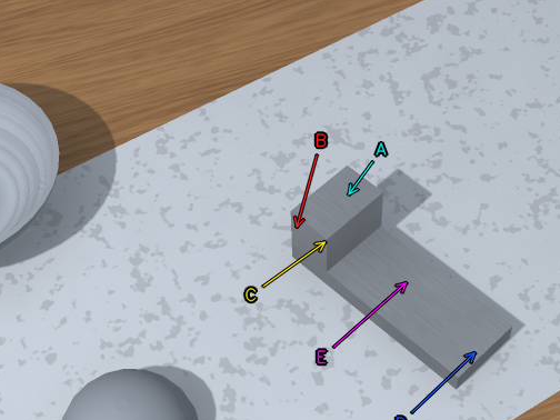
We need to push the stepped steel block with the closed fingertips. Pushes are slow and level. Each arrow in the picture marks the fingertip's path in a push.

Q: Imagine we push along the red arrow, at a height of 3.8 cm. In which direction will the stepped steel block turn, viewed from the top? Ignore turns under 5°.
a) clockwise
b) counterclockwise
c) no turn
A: b
